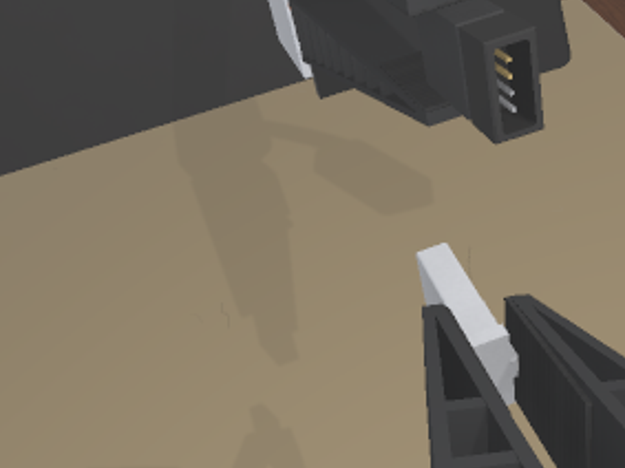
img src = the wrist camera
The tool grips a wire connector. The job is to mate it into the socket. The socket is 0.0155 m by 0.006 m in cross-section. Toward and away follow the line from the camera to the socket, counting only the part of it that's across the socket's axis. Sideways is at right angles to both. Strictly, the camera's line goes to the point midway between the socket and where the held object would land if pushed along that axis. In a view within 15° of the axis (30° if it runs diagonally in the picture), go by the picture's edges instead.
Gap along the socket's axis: 5 mm
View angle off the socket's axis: 36°
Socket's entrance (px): (516, 88)
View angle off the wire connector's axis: 49°
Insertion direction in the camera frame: [-0.22, -0.43, 0.87]
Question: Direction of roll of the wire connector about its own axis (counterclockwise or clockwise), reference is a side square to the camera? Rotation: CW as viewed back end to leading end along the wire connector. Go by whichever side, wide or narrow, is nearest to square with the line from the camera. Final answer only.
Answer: Clockwise
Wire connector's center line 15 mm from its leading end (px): (474, 343)
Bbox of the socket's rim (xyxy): [493, 38, 536, 136]
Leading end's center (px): (436, 277)
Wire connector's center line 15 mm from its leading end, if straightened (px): (474, 333)
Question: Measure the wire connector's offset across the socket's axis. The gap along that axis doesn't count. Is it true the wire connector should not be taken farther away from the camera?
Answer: Yes
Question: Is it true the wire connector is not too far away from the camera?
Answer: No
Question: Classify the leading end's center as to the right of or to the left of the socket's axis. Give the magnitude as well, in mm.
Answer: 30 mm left
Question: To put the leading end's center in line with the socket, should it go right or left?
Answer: Right
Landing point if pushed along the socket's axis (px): (425, 261)
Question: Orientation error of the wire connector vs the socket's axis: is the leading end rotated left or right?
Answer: Right
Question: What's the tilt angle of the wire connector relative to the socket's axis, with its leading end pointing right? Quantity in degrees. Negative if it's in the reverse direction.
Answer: +4
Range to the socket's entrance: 12.1 cm
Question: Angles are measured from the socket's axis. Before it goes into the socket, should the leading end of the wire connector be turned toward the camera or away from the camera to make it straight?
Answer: away
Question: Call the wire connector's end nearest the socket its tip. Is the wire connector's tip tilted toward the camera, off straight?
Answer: Yes.
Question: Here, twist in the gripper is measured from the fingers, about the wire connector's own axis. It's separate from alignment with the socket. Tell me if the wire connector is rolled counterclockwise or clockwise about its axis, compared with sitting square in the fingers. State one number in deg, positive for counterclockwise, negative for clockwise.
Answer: +11
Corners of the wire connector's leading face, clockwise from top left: (414, 251), (446, 240), (456, 300), (427, 311)
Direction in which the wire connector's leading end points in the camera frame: [-0.24, -0.54, 0.80]
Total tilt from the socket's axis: 8°
